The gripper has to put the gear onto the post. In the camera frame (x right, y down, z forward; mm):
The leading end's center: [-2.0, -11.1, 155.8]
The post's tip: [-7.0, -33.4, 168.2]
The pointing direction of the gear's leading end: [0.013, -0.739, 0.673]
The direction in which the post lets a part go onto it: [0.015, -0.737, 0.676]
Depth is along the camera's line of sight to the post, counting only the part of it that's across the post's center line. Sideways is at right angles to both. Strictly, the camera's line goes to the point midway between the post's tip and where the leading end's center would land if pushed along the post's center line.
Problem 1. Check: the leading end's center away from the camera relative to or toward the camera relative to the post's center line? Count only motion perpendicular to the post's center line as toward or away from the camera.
Away

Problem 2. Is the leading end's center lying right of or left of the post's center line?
Right

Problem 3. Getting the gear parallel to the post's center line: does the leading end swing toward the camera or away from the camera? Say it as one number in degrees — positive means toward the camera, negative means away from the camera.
0
